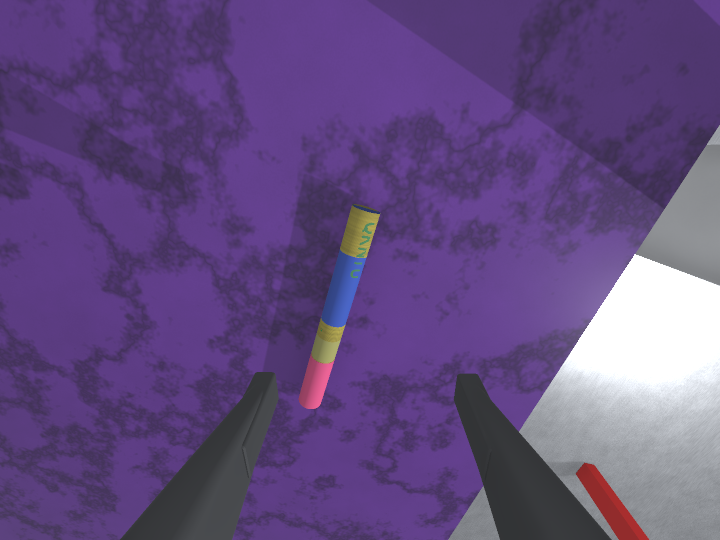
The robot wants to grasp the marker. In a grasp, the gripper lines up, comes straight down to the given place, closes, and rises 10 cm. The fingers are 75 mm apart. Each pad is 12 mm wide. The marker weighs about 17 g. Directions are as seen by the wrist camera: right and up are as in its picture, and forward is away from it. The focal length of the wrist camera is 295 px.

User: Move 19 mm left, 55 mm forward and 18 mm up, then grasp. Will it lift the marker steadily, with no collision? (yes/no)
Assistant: no

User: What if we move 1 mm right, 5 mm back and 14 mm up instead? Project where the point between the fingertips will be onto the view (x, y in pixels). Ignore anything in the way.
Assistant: (369, 356)

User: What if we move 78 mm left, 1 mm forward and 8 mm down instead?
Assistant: (183, 404)

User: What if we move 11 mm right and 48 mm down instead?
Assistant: (392, 499)

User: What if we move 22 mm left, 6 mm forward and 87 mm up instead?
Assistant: (315, 185)

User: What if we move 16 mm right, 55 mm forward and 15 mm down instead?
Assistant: (390, 375)

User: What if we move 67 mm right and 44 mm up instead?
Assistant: (525, 282)
